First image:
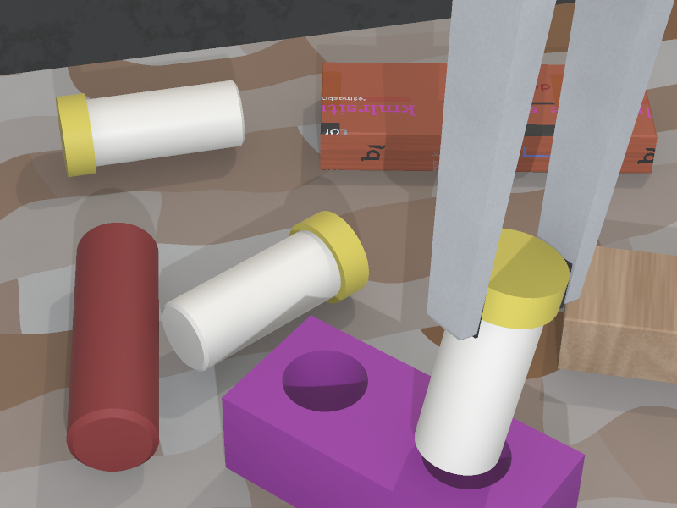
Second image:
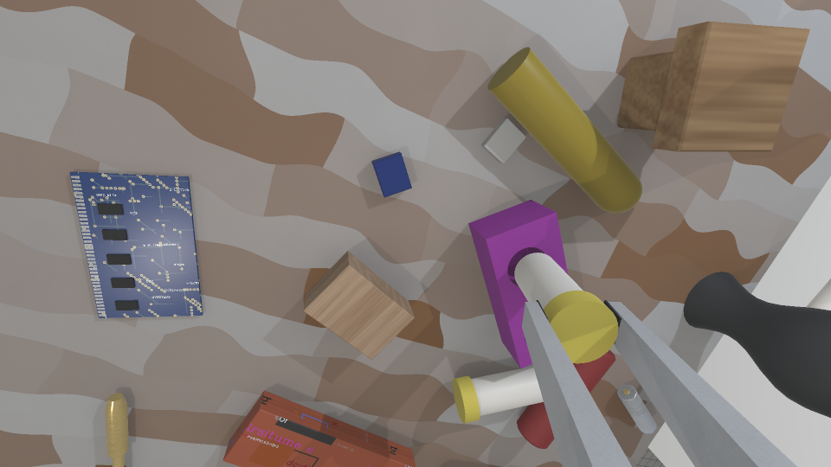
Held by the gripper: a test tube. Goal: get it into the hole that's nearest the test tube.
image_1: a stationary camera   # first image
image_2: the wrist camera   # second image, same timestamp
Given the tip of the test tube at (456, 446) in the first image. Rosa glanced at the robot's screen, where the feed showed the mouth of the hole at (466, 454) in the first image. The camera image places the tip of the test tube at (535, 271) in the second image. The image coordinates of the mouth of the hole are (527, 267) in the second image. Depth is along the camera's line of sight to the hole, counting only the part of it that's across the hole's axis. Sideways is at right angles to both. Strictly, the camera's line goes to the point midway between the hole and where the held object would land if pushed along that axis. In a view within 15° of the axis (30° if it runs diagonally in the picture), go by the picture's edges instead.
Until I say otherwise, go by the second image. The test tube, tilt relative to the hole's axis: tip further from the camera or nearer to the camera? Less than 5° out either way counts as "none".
further

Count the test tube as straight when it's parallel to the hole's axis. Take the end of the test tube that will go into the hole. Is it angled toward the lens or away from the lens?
Away from the lens

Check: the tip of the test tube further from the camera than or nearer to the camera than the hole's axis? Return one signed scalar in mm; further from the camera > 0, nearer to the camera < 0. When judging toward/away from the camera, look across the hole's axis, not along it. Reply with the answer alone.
+3.0

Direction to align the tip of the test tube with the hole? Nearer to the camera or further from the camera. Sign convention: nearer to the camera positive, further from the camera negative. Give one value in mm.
+3.0

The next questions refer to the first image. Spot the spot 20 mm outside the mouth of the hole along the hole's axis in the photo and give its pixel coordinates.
(470, 406)

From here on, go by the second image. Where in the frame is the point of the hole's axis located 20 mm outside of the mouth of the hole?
(545, 282)

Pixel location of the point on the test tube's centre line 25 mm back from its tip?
(549, 290)

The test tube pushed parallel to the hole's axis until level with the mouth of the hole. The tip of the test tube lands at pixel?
(532, 269)

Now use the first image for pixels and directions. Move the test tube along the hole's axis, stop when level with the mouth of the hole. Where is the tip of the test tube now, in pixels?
(455, 456)

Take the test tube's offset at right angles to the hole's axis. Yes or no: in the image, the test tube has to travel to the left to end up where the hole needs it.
No
